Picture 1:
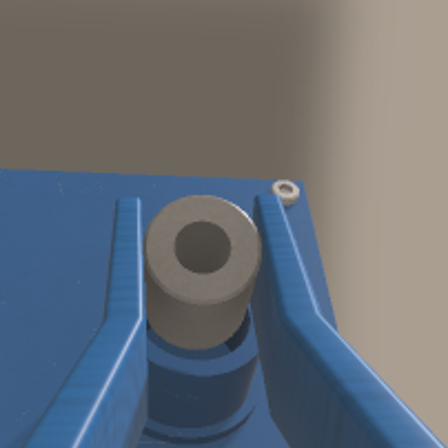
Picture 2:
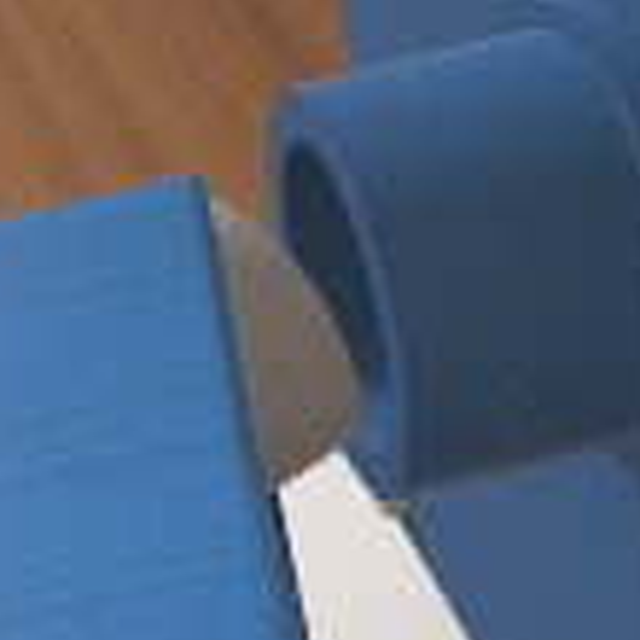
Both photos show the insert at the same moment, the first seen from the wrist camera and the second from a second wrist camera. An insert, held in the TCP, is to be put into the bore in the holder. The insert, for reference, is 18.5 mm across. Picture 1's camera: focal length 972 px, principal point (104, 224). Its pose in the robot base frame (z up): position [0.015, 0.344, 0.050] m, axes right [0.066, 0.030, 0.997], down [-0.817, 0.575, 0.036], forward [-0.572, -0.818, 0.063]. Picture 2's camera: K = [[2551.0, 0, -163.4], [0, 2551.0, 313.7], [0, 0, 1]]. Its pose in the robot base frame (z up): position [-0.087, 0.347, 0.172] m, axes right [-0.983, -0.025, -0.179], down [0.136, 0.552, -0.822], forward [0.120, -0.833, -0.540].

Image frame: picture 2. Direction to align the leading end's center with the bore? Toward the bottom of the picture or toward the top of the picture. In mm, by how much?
up, 1 mm

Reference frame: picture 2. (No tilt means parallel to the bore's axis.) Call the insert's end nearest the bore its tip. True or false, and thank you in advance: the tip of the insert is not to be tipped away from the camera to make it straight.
True

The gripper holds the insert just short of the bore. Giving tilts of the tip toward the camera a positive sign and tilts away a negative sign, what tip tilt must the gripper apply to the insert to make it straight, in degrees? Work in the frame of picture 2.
+13°

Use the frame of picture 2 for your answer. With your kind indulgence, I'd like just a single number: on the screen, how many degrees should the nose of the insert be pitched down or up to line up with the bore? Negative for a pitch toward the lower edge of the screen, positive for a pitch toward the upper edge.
-17°

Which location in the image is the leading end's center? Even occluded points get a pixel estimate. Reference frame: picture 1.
(194, 299)

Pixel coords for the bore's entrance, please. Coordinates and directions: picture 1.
(193, 313)

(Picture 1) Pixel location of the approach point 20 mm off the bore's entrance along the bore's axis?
(209, 238)

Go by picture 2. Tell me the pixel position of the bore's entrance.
(333, 295)

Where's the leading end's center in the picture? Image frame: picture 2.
(265, 324)

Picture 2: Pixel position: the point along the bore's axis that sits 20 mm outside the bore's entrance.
(33, 368)

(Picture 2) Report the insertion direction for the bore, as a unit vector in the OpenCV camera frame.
[0.97, -0.24, 0.04]

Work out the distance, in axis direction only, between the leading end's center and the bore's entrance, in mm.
5 mm

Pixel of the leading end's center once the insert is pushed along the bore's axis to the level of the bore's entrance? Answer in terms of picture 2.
(337, 307)

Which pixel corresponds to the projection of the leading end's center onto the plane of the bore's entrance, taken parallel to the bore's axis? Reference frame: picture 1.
(191, 316)
